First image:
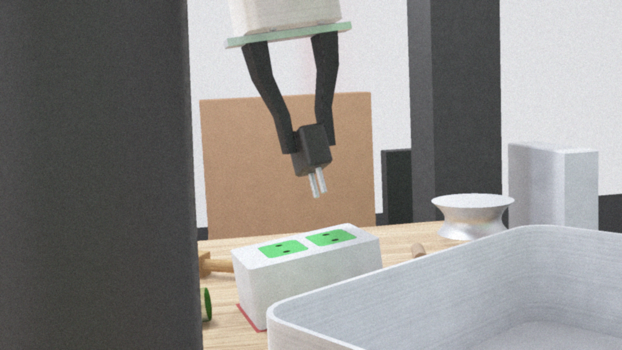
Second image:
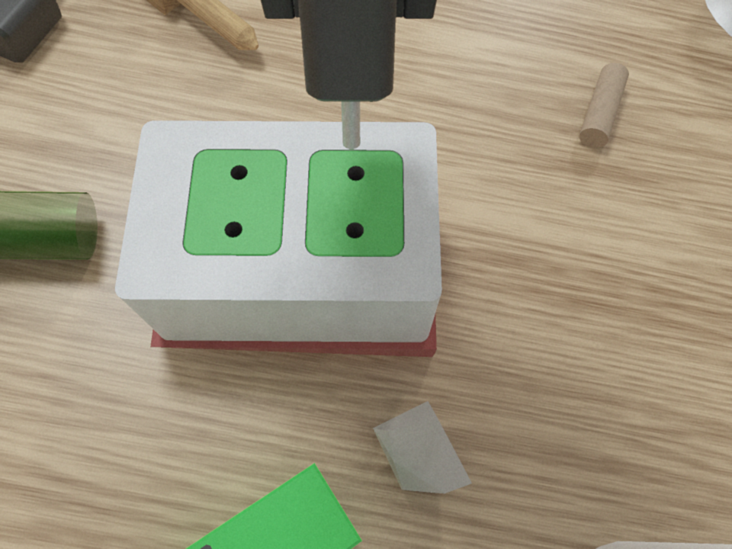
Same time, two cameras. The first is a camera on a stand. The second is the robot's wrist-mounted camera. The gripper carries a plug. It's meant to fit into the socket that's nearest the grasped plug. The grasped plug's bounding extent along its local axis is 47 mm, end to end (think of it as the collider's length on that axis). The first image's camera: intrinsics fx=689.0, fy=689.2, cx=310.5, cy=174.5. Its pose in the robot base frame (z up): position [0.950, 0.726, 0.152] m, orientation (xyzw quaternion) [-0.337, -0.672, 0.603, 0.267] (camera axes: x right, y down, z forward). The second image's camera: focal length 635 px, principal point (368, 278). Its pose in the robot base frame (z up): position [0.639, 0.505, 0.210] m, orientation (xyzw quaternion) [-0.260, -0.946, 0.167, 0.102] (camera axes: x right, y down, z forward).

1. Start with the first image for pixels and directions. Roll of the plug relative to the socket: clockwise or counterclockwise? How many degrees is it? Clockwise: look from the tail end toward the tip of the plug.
0°
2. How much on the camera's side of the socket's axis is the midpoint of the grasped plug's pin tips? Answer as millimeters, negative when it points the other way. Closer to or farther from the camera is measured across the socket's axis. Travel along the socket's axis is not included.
-7
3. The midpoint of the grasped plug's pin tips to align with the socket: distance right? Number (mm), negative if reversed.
2
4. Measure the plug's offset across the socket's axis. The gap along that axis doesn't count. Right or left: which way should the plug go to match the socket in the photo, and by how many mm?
Right, 2 mm
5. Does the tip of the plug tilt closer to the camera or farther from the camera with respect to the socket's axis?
Closer
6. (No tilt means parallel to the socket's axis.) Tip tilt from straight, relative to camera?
18° toward the camera.
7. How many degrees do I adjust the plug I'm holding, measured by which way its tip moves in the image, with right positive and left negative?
-6°
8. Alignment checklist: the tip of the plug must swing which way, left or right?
left
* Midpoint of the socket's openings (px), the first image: (330, 237)
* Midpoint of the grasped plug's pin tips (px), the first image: (320, 195)
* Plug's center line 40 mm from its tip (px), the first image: (306, 140)
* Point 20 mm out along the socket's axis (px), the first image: (326, 209)
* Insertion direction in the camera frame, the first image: [0.15, 0.98, 0.16]
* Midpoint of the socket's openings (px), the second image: (355, 201)
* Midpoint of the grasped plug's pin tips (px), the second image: (352, 121)
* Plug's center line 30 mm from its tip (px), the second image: (349, 7)
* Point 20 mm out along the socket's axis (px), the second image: (353, 164)
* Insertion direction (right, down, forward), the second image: [0.00, 0.37, 0.93]
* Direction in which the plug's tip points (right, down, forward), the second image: [0.00, 0.65, 0.76]
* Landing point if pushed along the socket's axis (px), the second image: (354, 180)
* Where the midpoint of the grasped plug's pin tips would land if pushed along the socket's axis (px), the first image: (326, 235)
